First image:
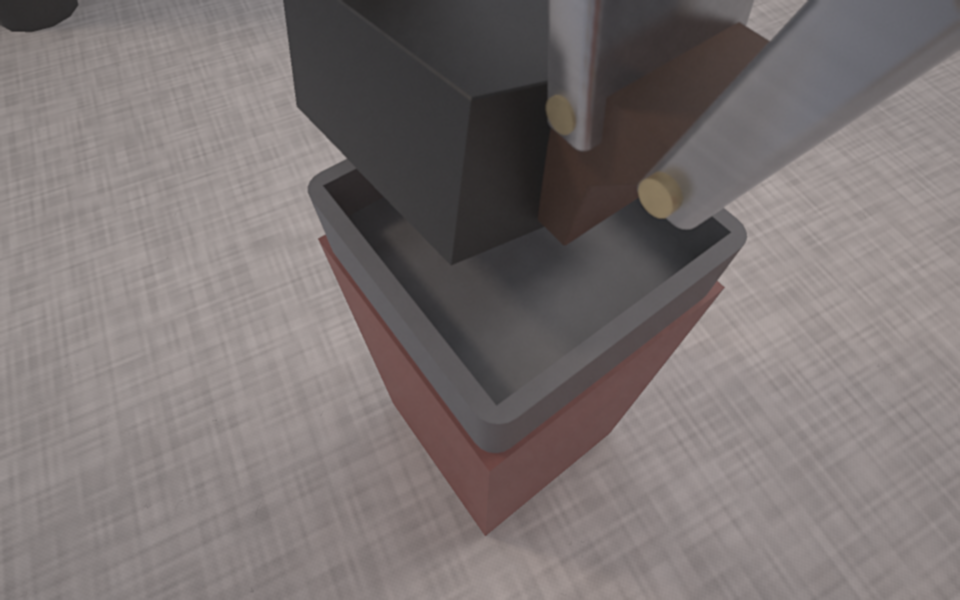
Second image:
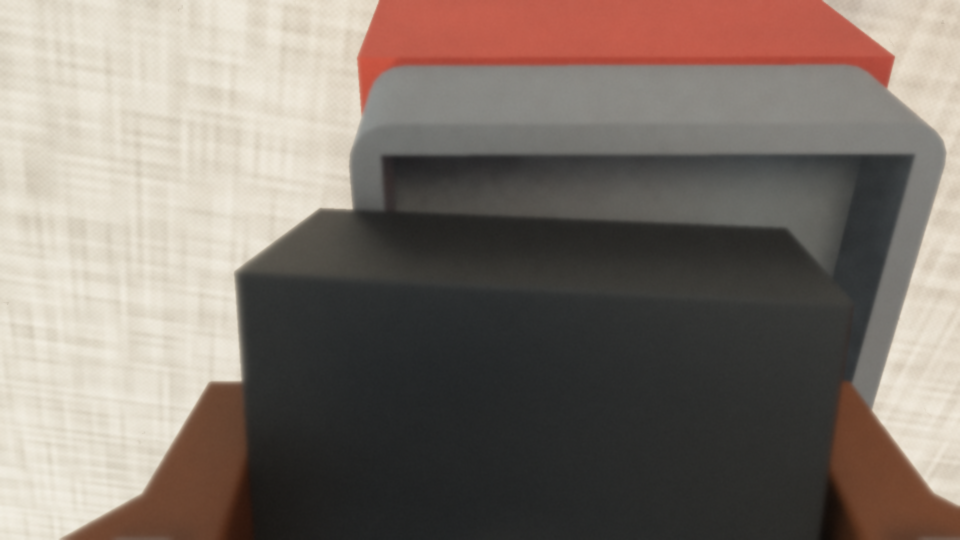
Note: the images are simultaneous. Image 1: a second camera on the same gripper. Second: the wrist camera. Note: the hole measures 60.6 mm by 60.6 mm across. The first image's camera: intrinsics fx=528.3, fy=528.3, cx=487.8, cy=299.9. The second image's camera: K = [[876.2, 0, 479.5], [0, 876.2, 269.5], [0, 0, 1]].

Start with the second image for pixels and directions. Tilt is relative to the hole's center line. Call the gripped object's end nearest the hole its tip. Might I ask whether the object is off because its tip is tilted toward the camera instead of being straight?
No
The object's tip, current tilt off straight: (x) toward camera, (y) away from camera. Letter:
y
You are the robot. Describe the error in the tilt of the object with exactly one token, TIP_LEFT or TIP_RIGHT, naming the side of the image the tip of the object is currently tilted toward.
TIP_RIGHT
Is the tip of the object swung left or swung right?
It's swung right.
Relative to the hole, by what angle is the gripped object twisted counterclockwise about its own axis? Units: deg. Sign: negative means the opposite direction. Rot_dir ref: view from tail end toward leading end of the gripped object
0
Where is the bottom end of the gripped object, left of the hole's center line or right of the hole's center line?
left
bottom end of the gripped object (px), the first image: (481, 143)
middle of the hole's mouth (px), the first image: (522, 208)
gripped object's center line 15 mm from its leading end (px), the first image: (492, 68)
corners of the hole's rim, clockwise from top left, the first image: (322, 185), (540, 73), (731, 232), (496, 405)
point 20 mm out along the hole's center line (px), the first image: (530, 135)
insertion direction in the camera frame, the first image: [-0.01, 0.49, 0.87]
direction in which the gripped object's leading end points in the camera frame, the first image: [-0.14, 0.68, 0.72]
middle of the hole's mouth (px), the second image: (625, 367)
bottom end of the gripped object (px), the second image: (538, 427)
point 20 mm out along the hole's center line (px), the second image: (651, 477)
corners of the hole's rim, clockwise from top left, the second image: (380, 154), (915, 153), (811, 528), (405, 529)
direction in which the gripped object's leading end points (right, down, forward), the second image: [0.12, -0.28, 0.95]
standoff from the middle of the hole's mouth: 9.8 mm
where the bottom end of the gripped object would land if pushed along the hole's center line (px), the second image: (534, 377)
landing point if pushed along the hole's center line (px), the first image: (481, 177)
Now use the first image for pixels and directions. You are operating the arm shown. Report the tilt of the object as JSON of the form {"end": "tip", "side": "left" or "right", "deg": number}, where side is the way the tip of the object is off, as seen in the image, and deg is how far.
{"end": "tip", "side": "left", "deg": 7}
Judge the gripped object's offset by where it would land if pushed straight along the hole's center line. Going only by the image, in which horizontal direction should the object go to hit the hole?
Rightward
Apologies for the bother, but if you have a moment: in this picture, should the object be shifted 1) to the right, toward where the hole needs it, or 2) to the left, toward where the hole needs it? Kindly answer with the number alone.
1
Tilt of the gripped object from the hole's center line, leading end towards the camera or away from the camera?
towards
